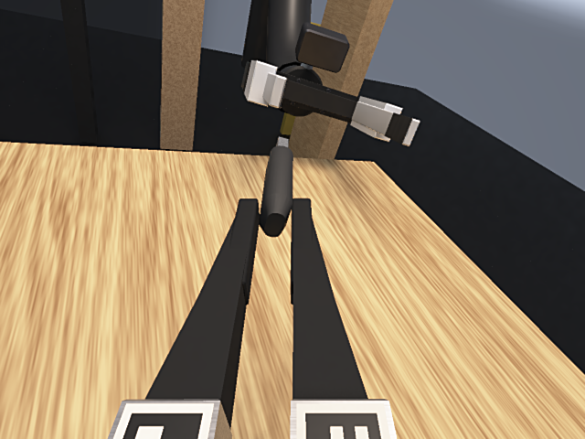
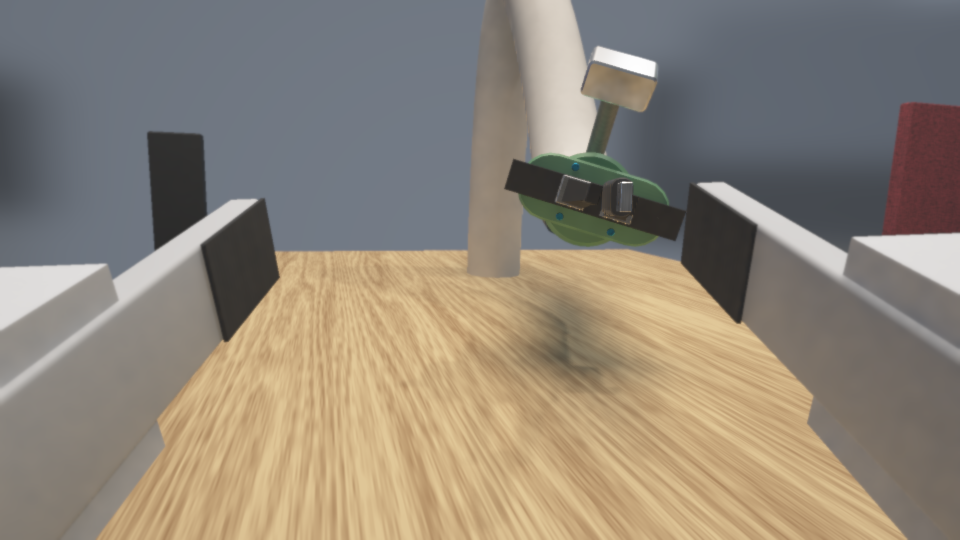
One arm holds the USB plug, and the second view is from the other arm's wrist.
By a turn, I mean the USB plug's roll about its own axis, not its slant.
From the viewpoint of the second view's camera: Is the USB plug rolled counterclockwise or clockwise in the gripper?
counterclockwise
